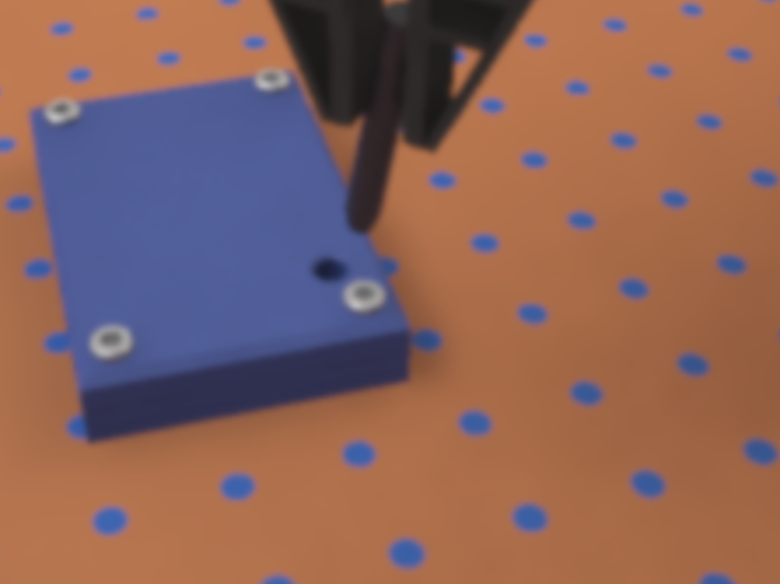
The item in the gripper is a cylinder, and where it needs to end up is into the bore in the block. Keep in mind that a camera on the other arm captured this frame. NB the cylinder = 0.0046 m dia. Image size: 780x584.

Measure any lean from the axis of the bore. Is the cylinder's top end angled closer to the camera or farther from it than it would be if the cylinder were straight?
It's angled closer to the camera.

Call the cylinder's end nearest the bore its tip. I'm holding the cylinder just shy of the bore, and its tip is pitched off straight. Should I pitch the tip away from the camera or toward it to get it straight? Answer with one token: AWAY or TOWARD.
TOWARD

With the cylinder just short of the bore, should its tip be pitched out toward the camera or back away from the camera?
Out toward the camera

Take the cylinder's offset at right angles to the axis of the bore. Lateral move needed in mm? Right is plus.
-3.9 mm

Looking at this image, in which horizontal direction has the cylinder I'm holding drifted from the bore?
To the right.

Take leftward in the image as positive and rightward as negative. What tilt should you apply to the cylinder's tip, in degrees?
-7.2°

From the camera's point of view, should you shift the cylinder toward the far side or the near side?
The far side

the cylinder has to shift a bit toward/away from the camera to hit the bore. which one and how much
away, 23.2 mm
